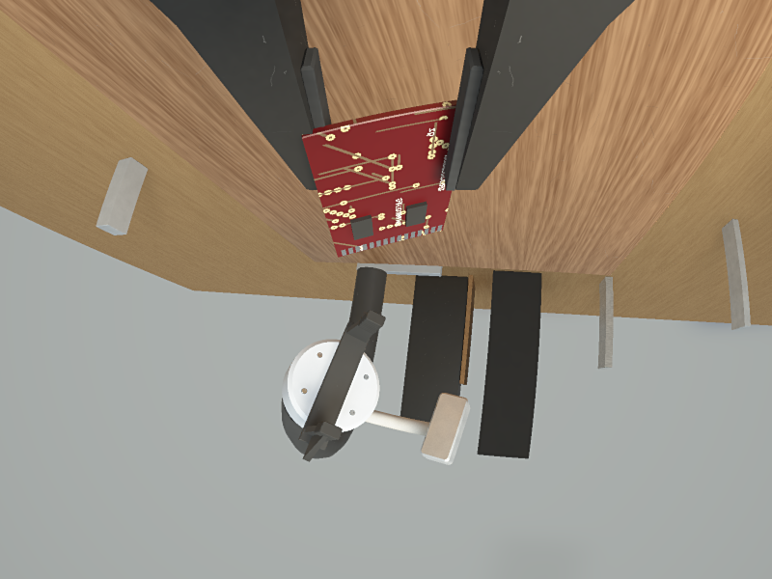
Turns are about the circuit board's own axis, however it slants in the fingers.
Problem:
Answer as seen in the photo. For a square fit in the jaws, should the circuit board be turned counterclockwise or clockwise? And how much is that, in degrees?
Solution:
16 degrees clockwise

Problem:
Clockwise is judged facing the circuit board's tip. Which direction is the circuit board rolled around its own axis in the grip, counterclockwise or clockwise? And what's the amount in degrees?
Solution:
16 degrees clockwise

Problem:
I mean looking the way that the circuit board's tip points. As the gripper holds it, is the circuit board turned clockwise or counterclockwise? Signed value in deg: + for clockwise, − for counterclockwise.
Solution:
-16
